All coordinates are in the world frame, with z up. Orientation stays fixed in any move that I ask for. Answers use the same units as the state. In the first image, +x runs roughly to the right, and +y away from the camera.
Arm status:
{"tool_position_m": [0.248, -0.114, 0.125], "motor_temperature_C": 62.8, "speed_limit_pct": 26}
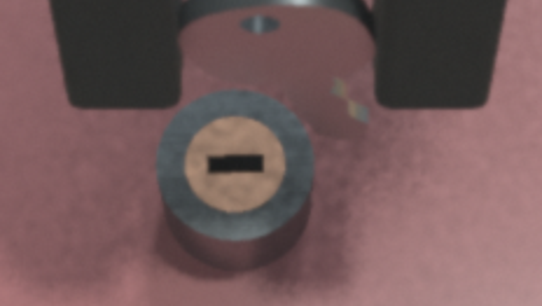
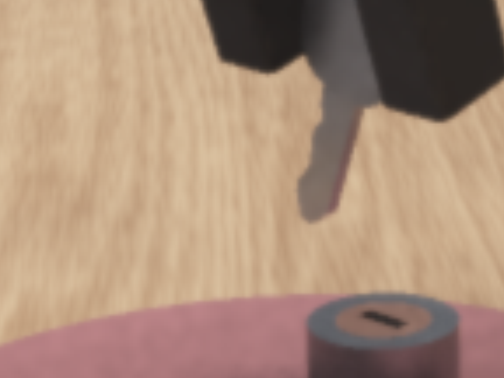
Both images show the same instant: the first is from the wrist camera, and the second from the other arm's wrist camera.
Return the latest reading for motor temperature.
62.8 C

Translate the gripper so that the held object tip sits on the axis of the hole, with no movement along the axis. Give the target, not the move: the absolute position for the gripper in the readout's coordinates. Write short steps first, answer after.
Now at [0.248, -0.114, 0.125]
Move by [-0.014, 0.000, 0.000]
x: 0.248 - 0.014 = 0.234
y: -0.114 + 0.000 = -0.114
z: 0.125 + 0.000 = 0.125
=> [0.234, -0.114, 0.125]

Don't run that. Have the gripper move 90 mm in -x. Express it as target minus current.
[-0.090, 0.000, 0.000]
